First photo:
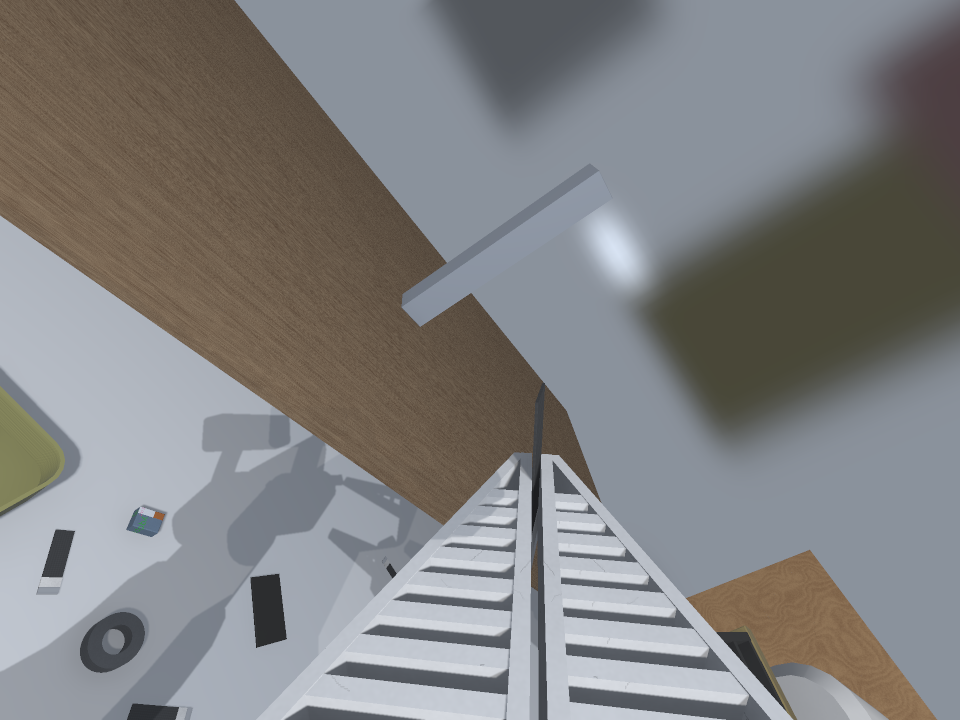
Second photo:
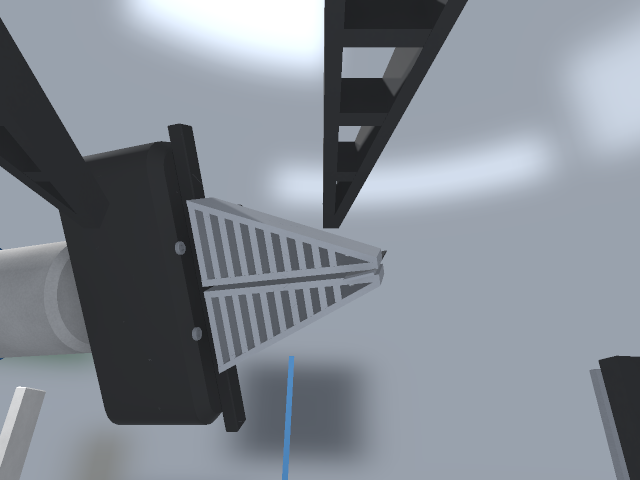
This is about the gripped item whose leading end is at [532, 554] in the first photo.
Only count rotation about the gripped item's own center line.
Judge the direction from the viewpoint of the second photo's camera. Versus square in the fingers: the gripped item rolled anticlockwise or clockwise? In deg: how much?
8° anticlockwise
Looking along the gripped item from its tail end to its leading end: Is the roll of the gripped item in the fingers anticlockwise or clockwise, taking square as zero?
Clockwise
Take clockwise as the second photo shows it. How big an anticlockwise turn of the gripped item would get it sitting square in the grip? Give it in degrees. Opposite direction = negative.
-8
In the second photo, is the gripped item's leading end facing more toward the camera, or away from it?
Toward
